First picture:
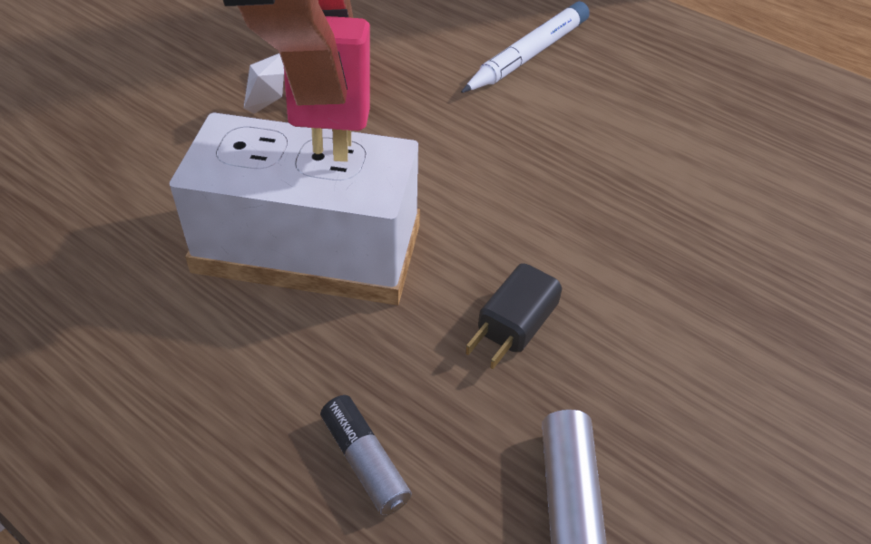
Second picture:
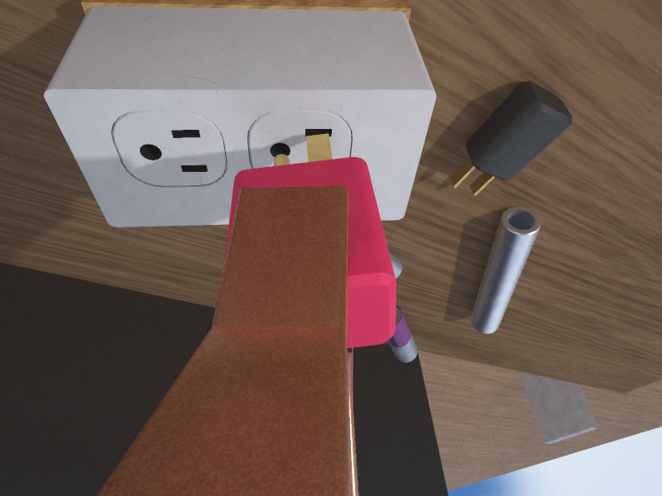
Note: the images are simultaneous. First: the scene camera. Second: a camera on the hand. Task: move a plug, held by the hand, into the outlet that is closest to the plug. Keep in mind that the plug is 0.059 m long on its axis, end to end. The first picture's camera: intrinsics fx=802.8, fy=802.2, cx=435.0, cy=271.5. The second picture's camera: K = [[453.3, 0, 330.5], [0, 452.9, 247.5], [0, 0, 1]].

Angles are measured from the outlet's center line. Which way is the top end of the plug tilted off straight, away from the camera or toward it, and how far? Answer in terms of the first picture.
Away from the camera, 8 degrees

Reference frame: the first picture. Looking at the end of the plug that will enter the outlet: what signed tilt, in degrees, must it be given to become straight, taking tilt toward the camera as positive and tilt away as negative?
-8°

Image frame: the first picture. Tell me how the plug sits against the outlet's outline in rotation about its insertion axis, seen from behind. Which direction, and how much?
Counterclockwise, 7 degrees

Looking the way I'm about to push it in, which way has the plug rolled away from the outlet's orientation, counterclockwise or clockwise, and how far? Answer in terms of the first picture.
Counterclockwise, 7°.

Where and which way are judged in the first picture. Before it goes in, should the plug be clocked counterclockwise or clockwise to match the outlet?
clockwise

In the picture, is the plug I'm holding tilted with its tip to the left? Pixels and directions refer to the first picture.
Yes
